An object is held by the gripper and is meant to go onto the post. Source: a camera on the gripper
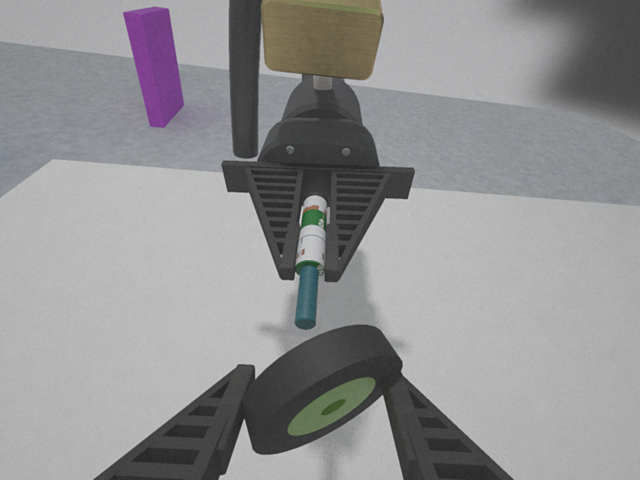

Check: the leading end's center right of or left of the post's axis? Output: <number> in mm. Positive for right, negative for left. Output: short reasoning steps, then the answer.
Leading end at (317, 373), post at (305, 324)
Gap along the axis ≈ 18.7 mm
Pushed straight on, it lands at (320, 325)
Its miss has a component of 15.0 px right
Scale that way ≈ 2.56 px/mm
Offset = 15.0 / 2.56 = 5.9 mm
So: 5.9
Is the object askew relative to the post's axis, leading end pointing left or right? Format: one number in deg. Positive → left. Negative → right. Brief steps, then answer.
Leading end at (317, 373)
10 mm back along its center line: (331, 401)
If it were straight, that would be at (316, 405)
The difference has a component of 14.6 px right
At about 3.11 px/mm, that's 14.6 / 3.11 = 4.7 mm
Its rear end leans asin(4.7 / 10) = 28° that way, so its leading end points left
So: 28
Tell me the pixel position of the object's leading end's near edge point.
(321, 332)
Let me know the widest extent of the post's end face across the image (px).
19 px
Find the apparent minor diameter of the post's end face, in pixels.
10 px
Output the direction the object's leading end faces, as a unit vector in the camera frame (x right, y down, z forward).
[-0.43, -0.61, 0.66]
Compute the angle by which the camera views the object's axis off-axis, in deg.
69°
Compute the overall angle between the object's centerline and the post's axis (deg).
28°
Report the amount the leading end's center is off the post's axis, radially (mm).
5.9 mm
